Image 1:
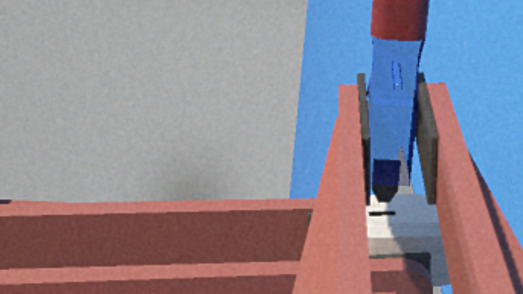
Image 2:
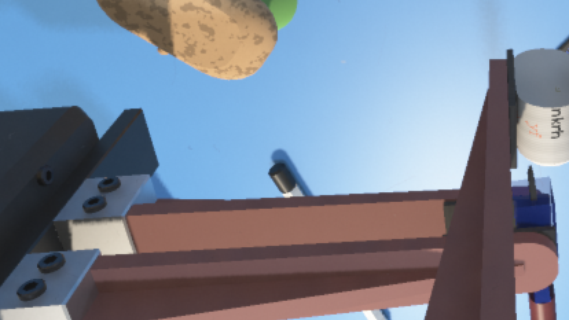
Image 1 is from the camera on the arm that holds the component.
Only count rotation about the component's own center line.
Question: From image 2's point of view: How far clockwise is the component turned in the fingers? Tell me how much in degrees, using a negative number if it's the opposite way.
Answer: -1
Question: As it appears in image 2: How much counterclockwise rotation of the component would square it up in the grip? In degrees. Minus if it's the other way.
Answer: -1
